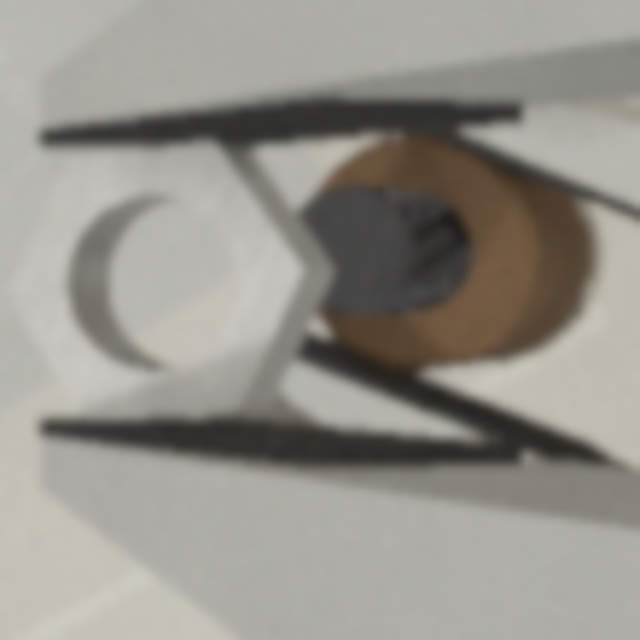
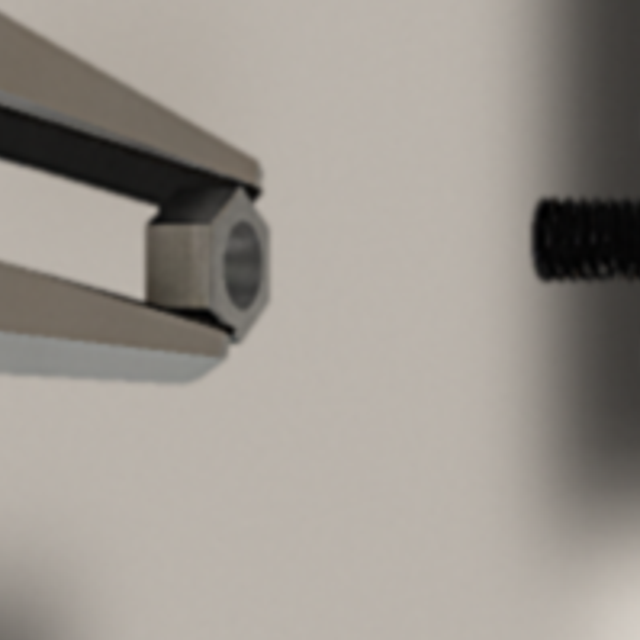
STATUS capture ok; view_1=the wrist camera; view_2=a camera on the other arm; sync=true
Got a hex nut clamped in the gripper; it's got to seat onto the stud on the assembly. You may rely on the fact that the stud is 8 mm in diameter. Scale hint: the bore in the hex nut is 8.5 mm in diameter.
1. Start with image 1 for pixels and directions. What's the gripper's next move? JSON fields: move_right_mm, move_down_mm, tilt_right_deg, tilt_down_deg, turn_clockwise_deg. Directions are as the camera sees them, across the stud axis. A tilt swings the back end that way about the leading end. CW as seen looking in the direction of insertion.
{"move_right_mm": 1.3, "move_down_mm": -2.0, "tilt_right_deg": 0, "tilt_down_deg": 0, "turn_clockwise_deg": 0}

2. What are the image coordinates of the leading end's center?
(190, 283)

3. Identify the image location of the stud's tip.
(348, 249)

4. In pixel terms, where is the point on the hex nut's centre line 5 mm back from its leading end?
(161, 282)

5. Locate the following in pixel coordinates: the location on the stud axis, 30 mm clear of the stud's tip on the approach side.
(211, 242)

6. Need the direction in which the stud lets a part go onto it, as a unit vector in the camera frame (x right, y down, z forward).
[0.41, 0.00, 0.91]

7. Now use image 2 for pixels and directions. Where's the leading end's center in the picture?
(243, 265)

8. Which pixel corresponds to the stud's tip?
(541, 239)

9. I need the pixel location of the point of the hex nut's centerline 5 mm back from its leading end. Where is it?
(195, 265)

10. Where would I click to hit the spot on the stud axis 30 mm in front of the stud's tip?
(232, 240)

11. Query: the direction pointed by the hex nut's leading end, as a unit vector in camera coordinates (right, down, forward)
[0.97, 0.00, -0.25]

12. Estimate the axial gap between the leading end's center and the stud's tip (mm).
29.1

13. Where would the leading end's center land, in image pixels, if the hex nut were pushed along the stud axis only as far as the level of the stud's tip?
(542, 266)

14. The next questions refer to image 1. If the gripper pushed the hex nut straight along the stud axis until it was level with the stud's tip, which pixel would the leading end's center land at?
(326, 283)

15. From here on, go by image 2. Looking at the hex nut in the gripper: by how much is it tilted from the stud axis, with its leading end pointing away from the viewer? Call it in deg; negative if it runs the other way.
0
